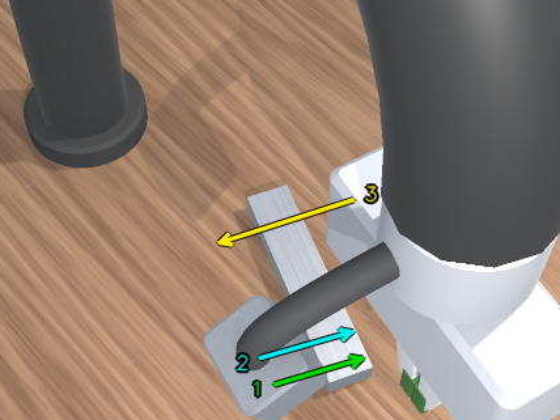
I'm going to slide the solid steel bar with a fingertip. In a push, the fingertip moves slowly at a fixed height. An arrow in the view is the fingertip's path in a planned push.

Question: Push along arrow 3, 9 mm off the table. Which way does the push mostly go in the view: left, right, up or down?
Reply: left

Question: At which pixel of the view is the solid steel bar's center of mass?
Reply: [306, 283]

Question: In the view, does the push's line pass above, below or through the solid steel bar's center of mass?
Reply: Above it

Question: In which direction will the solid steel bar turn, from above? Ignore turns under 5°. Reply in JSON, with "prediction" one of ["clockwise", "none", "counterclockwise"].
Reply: {"prediction": "counterclockwise"}
